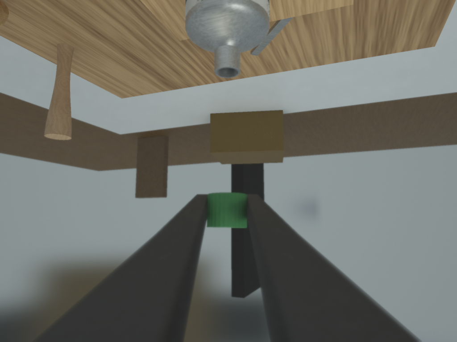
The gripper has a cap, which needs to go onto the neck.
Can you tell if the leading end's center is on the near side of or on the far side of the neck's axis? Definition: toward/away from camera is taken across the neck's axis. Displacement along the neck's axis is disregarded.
near side

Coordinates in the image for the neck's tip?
x=227, y=72

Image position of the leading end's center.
x=227, y=194

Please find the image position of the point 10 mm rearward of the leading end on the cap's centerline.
x=226, y=215

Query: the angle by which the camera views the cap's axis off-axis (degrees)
83.5

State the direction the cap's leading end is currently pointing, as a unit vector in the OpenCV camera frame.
[0.01, -0.98, 0.19]

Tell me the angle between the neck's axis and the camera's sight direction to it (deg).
64.5

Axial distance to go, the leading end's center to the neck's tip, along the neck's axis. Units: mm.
63.6 mm

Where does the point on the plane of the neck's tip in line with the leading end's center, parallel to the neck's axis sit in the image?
x=227, y=69
